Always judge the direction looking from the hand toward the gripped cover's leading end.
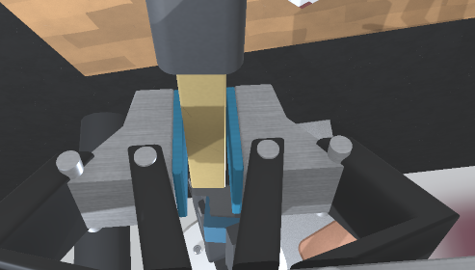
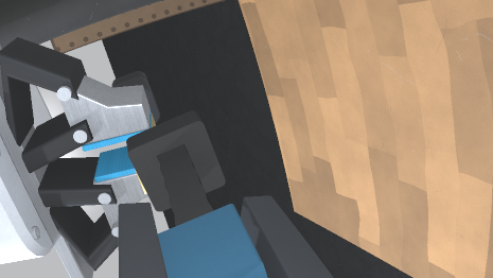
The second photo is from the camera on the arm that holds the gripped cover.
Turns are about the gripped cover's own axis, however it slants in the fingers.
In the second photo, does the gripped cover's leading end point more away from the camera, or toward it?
Away
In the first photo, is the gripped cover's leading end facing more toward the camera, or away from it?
Toward
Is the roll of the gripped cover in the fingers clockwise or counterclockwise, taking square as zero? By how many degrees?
24° counterclockwise
